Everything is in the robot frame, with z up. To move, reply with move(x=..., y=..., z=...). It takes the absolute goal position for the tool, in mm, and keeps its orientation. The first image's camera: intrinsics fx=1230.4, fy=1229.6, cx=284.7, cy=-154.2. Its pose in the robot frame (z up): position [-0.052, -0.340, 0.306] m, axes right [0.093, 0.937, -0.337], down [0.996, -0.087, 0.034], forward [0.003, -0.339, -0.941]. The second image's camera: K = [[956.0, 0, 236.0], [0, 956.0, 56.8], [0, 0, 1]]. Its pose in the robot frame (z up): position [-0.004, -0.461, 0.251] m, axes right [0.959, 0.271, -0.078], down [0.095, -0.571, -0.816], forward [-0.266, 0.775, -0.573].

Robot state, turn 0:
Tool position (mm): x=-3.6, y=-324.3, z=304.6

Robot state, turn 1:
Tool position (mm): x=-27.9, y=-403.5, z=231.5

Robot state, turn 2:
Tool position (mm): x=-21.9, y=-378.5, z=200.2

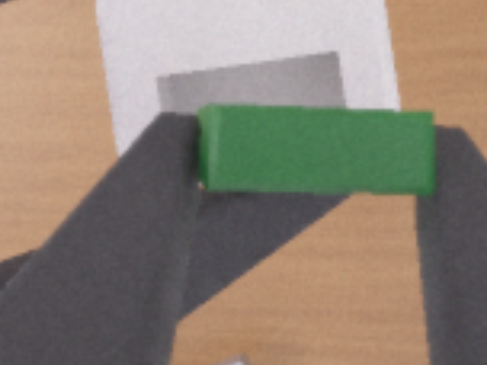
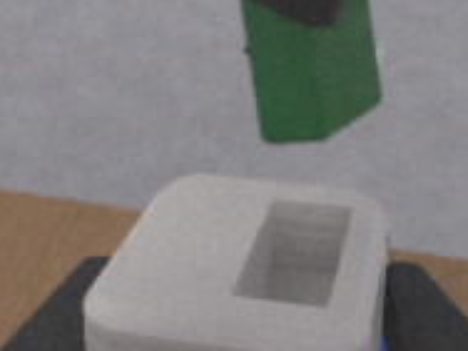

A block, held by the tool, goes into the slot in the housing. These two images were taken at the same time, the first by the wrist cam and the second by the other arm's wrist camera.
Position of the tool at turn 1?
x=-27.9, y=-403.5, z=231.5
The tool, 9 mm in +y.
move(x=-21.9, y=-369.5, z=200.2)
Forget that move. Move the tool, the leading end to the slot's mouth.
move(x=-23.8, y=-386.1, z=189.3)
